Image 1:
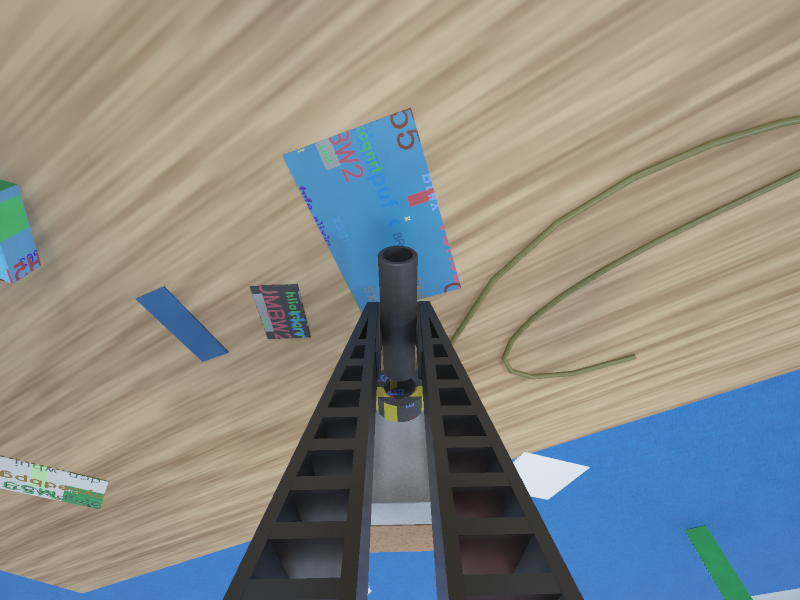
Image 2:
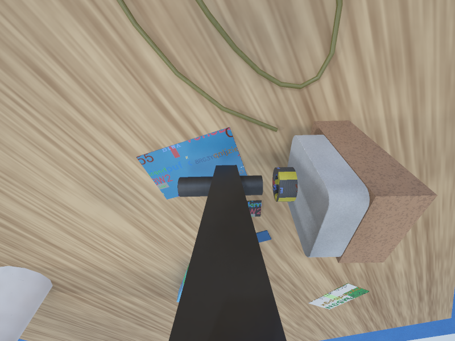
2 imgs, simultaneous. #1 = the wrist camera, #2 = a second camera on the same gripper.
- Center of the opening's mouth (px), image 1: [399, 384]
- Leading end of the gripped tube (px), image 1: [399, 369]
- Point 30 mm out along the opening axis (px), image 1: [398, 338]
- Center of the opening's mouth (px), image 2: [275, 184]
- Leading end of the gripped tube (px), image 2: [261, 185]
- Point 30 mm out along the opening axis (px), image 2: [236, 185]
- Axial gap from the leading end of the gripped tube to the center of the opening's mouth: 11.0 mm
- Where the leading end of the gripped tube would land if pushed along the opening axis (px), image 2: [276, 184]
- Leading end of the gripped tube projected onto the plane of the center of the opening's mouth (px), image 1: [399, 385]
